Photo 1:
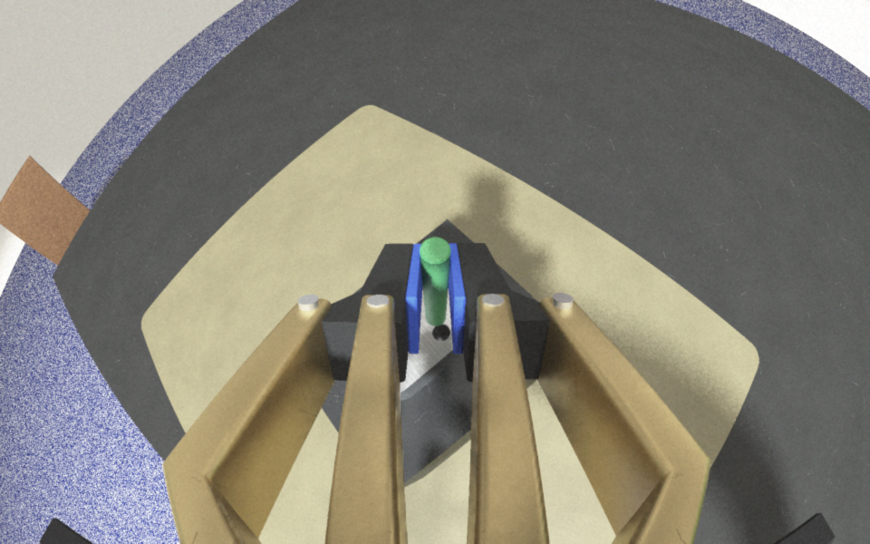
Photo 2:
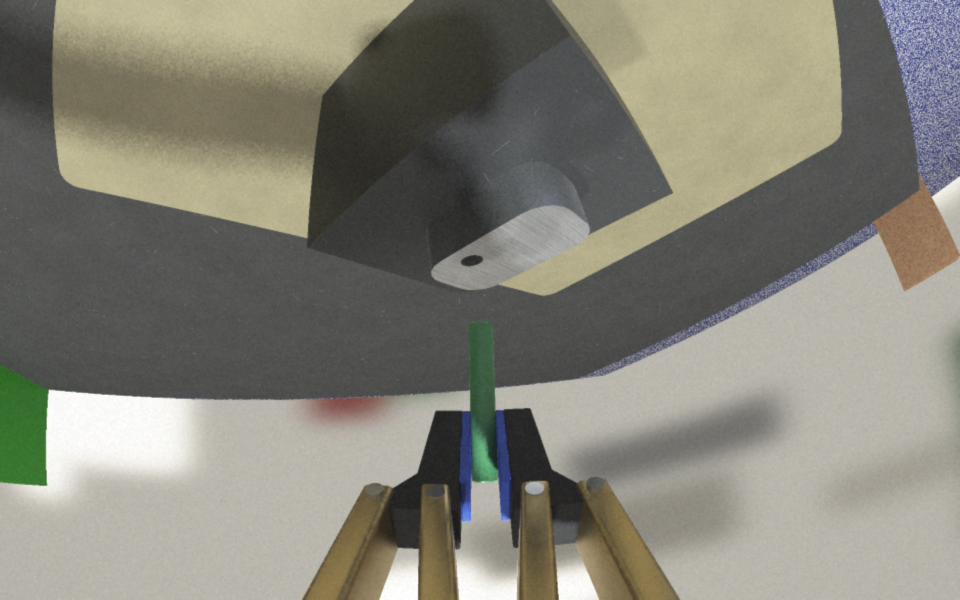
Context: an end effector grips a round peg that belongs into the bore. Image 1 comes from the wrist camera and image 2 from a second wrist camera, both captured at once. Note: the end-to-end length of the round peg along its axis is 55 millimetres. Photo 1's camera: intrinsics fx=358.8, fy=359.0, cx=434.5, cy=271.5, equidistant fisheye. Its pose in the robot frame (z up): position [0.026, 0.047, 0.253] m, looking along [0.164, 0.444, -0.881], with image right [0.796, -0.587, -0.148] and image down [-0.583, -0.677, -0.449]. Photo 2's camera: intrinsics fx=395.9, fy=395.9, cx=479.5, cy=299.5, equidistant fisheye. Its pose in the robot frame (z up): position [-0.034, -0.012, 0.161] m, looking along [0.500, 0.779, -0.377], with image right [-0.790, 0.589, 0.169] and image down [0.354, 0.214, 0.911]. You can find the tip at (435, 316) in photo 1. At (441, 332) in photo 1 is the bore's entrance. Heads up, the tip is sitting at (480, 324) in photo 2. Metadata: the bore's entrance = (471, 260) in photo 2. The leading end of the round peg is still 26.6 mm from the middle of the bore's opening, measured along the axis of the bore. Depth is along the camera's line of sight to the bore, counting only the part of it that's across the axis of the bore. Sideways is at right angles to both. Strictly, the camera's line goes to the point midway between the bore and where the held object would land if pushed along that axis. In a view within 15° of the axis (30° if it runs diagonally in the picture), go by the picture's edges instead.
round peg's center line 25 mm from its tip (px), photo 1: (435, 292)
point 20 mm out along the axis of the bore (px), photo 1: (435, 318)
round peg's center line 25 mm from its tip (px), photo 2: (482, 394)
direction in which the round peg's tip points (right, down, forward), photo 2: [-0.03, -0.92, 0.39]
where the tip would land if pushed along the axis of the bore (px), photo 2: (468, 259)
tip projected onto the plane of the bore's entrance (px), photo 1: (443, 335)

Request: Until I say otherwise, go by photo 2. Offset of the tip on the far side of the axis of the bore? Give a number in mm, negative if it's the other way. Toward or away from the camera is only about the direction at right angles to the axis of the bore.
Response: -1.6

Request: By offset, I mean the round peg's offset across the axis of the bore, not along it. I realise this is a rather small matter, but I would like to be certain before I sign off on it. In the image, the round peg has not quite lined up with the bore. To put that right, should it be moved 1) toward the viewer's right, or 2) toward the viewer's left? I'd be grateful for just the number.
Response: 1

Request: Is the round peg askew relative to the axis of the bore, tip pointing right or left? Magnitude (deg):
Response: right, 8°

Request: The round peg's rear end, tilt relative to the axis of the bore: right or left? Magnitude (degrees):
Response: left, 8°

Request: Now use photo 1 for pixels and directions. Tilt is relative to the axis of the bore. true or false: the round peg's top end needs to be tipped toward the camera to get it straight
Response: false

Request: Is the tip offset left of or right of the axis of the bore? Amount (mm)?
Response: right, 0.5 mm
